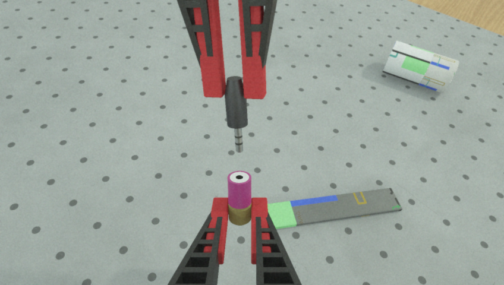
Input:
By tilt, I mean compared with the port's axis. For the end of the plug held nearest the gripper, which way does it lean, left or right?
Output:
left

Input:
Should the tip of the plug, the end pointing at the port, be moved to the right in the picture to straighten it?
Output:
No

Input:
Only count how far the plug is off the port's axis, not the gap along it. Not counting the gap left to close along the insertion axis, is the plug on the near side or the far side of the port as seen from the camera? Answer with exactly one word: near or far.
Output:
near

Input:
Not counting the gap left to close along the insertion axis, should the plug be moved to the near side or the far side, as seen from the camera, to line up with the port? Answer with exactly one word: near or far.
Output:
far

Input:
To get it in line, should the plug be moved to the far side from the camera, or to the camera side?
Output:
To the far side from the camera, 2.2 mm.
